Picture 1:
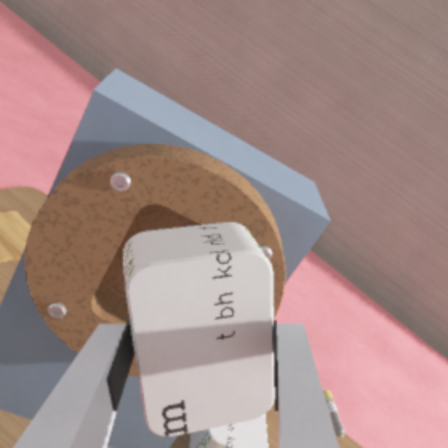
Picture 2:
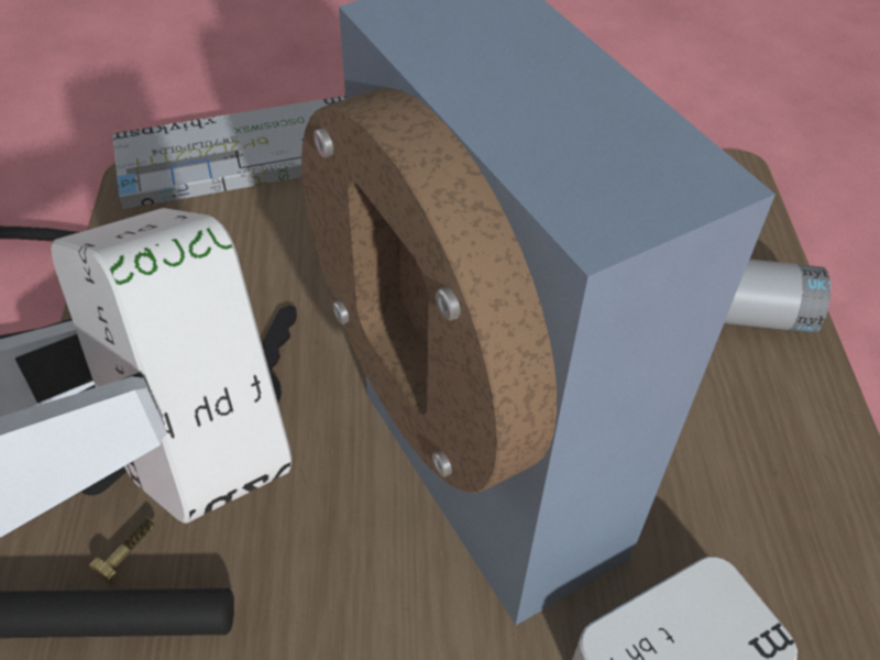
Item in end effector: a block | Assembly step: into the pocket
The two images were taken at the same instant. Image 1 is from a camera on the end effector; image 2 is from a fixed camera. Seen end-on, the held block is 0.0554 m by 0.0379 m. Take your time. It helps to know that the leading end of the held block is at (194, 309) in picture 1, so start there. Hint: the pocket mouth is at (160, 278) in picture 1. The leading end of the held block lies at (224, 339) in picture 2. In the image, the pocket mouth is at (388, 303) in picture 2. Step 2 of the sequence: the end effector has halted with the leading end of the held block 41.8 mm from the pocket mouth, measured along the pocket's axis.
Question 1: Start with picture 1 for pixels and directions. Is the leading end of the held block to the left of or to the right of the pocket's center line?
Right
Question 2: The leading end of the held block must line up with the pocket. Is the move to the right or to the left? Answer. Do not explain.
Left
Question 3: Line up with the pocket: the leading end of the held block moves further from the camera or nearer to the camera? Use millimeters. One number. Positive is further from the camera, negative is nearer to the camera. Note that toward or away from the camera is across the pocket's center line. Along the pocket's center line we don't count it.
16
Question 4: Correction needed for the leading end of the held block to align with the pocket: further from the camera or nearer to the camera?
Further
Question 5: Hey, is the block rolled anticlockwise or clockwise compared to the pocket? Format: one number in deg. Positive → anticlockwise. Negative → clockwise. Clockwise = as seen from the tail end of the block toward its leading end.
32
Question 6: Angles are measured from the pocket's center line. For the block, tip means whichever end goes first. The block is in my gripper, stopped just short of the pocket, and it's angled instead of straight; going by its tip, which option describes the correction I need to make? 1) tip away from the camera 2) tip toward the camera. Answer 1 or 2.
2
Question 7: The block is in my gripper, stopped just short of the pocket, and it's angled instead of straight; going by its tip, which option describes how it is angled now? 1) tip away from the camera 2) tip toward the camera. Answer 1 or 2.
1
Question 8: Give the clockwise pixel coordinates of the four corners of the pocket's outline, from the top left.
(145, 196), (239, 244), (173, 348), (85, 311)
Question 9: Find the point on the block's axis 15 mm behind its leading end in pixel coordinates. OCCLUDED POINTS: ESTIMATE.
(202, 334)
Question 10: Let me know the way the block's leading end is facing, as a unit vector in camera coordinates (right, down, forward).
[-0.26, -0.41, 0.87]
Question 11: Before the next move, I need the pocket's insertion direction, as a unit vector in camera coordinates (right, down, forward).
[-0.06, -0.50, 0.86]
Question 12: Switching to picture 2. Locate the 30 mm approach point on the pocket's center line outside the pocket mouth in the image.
(274, 351)
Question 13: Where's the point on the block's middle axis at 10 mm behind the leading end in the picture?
(180, 356)
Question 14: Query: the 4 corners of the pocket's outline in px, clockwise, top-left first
(346, 168), (428, 275), (427, 426), (358, 324)
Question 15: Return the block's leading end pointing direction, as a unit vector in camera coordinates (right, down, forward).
[0.78, -0.35, 0.53]
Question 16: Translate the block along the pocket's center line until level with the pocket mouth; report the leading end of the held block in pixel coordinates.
(401, 268)
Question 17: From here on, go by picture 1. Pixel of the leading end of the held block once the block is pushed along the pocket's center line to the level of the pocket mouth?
(199, 248)
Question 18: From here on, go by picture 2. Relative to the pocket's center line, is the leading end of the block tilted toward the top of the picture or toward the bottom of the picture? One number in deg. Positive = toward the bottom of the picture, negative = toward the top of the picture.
0
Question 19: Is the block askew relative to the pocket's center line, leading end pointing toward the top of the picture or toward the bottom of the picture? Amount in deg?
0°
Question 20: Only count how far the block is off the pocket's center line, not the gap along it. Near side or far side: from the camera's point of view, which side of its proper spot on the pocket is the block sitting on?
Near side
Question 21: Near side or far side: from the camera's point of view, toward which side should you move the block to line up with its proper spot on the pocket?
Far side
